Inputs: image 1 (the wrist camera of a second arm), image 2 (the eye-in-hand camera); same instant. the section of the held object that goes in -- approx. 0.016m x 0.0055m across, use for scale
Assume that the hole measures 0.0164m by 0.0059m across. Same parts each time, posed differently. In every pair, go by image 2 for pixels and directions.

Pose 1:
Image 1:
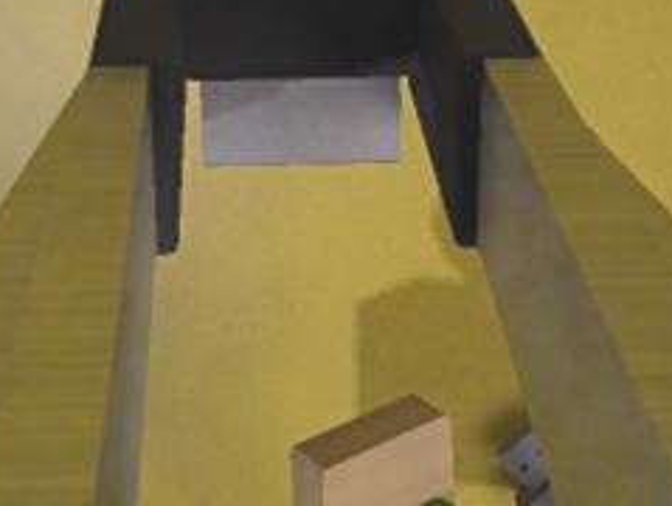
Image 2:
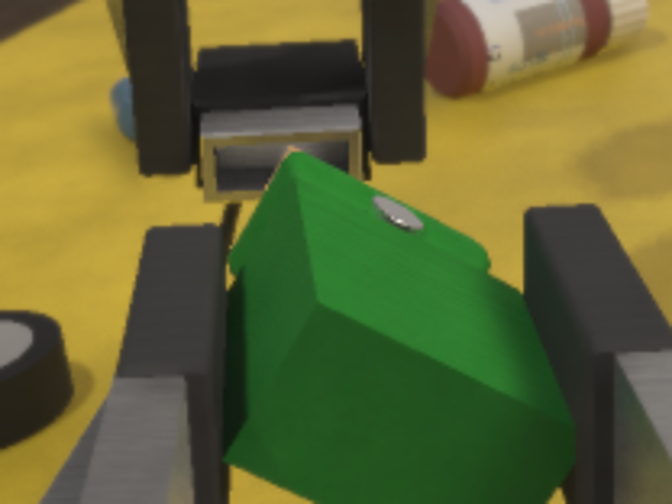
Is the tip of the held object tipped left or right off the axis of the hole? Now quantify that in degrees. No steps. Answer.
2.5° left
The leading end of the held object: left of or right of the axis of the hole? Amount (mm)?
6.5 mm right
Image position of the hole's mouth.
x=282, y=166

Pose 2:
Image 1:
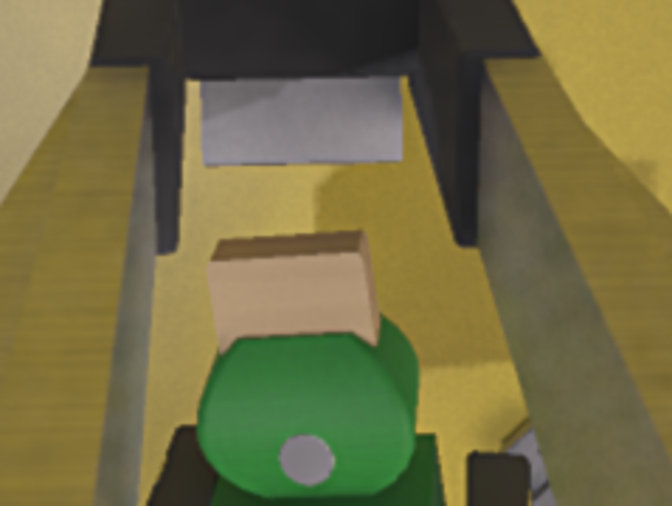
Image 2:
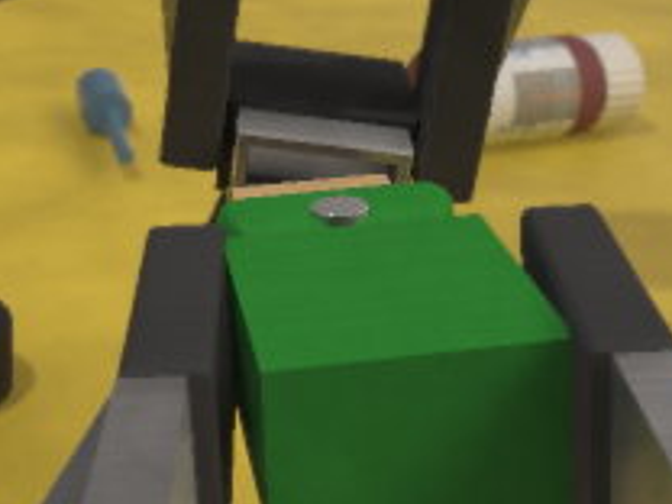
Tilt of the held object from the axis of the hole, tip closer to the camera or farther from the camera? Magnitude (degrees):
1.0° closer
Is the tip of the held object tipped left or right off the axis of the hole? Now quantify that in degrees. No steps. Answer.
7.6° left
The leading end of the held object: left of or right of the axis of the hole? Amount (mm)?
1.4 mm left
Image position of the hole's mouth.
x=320, y=180

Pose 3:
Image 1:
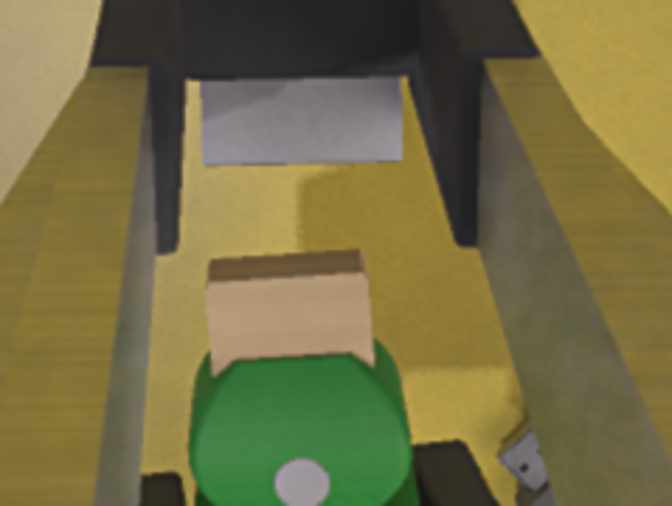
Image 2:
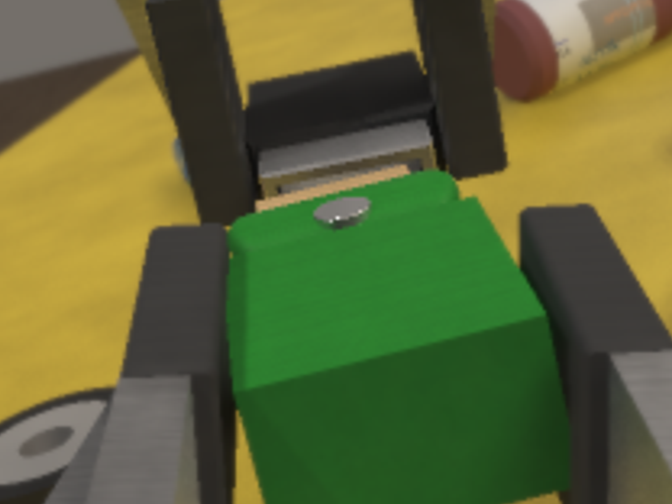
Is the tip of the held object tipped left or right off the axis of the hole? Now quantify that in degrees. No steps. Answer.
3.7° left
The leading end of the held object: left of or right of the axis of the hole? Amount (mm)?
2.0 mm left
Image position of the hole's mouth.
x=353, y=196

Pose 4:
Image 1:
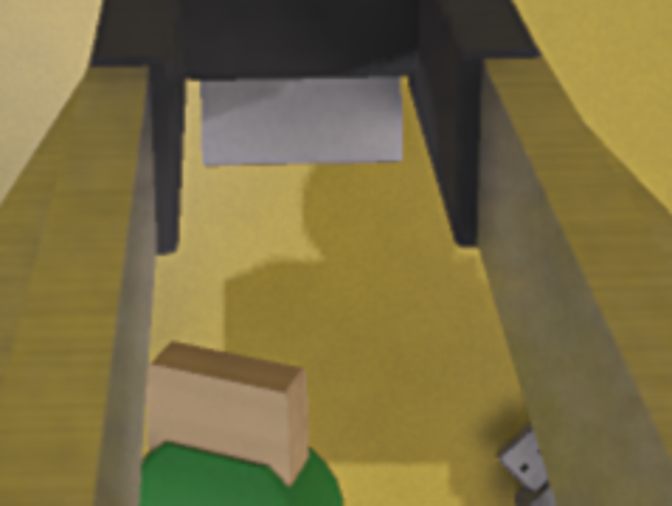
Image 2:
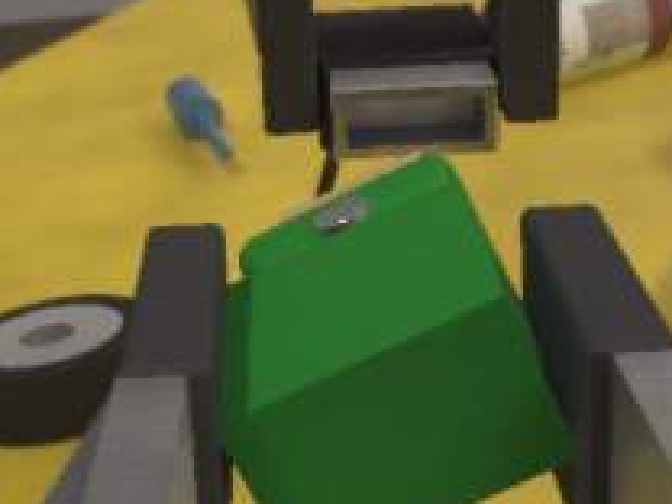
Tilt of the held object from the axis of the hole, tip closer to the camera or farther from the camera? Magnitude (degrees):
0.0°
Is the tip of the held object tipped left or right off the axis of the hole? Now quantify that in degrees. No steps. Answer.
0.0°
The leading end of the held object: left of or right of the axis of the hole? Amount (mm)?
8.1 mm left
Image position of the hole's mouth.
x=415, y=122

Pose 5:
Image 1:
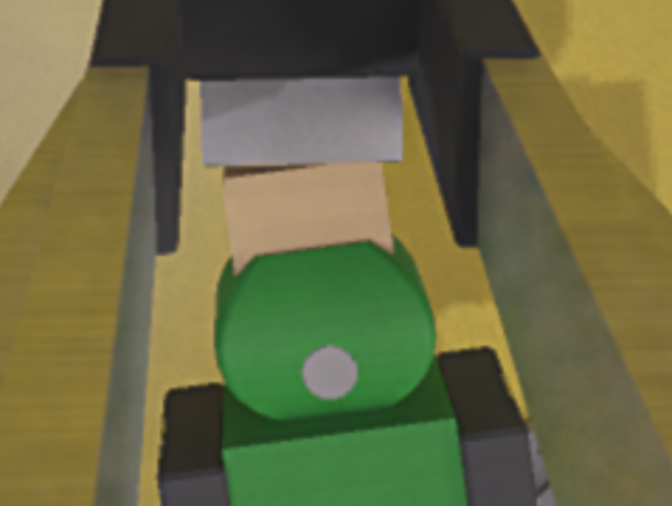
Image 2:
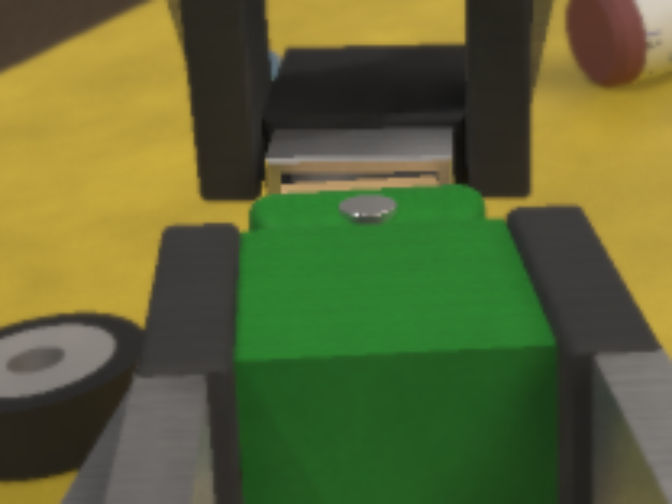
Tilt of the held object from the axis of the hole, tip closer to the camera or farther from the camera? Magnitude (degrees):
4.0° farther
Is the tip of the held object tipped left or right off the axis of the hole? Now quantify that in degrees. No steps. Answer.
6.2° left
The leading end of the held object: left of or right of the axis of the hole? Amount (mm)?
0.0 mm
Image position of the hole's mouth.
x=359, y=198

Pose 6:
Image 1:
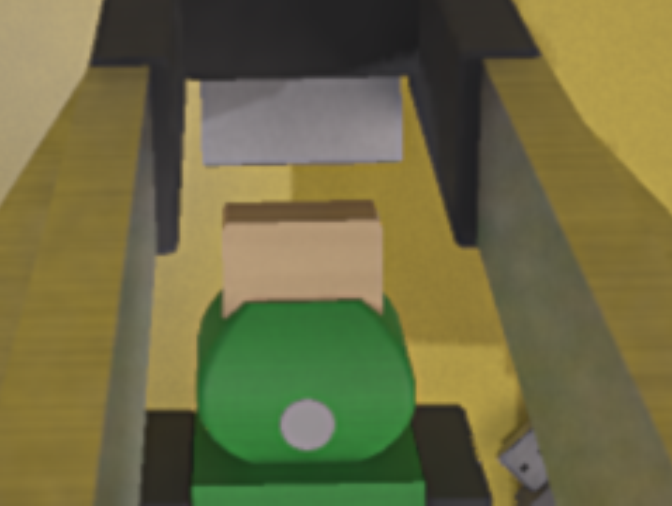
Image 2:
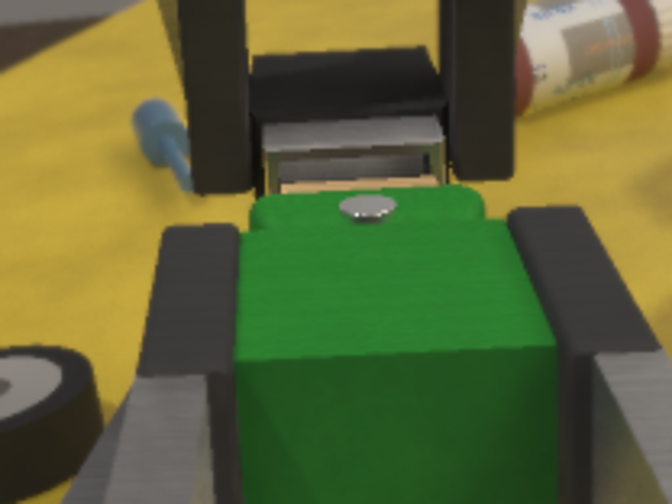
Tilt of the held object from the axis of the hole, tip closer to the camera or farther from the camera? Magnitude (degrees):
0.0°
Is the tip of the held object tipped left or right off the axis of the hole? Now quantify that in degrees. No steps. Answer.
0.0°
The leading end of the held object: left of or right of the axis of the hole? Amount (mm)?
0.0 mm
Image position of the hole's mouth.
x=355, y=183
